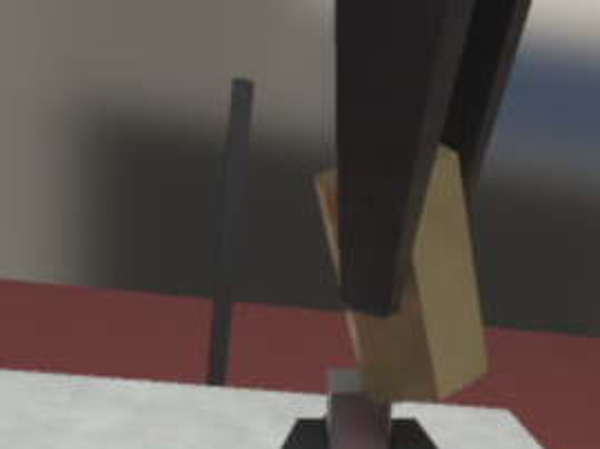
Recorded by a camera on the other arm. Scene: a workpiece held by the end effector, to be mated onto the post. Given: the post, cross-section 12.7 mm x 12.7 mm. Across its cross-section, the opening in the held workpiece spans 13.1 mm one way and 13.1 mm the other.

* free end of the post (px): (358, 379)
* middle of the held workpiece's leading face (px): (422, 374)
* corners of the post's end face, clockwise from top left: (326, 368), (387, 368), (393, 391), (327, 391)
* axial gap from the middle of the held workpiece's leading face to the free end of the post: 3 mm
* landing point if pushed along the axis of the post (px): (421, 389)
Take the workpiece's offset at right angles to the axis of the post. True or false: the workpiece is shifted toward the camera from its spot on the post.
True
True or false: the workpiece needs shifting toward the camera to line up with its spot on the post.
False
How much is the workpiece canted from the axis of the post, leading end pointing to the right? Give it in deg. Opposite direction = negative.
13
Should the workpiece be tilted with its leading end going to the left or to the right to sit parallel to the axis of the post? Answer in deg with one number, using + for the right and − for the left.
-13
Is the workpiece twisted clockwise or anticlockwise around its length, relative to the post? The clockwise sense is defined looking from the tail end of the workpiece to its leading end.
clockwise
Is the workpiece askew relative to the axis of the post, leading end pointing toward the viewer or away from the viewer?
away
